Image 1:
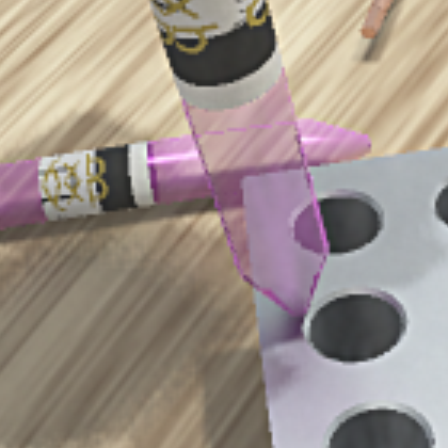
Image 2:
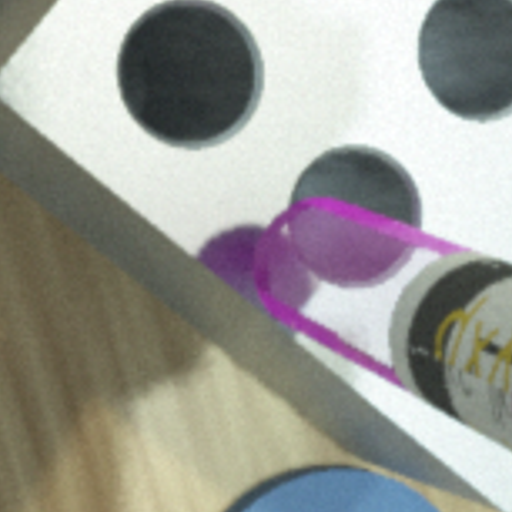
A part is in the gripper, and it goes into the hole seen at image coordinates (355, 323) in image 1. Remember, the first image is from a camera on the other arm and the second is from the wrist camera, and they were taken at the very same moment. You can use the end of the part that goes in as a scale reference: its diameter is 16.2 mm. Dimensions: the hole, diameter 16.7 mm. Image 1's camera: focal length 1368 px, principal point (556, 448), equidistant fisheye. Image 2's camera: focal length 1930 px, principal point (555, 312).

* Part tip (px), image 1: (298, 307)
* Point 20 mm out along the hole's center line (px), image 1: (345, 241)
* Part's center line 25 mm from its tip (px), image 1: (269, 212)
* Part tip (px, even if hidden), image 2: (277, 246)
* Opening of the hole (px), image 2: (356, 216)
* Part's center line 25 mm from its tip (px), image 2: (350, 279)
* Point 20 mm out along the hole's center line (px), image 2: (419, 221)
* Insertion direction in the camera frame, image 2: [-0.46, -0.07, 0.88]
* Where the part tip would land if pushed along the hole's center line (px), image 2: (276, 246)
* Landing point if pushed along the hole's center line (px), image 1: (298, 308)
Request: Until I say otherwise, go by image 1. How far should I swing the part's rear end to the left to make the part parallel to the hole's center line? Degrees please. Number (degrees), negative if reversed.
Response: -5
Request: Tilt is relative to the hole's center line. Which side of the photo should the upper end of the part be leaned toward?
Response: The right.
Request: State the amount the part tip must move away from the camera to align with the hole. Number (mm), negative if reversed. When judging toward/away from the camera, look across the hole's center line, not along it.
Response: -5.8
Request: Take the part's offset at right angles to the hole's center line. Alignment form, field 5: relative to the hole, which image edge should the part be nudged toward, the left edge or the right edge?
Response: Right edge
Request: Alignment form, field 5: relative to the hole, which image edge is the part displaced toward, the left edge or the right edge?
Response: Left edge
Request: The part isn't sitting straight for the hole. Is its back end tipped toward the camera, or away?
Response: Toward
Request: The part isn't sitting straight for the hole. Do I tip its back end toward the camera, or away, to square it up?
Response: Away
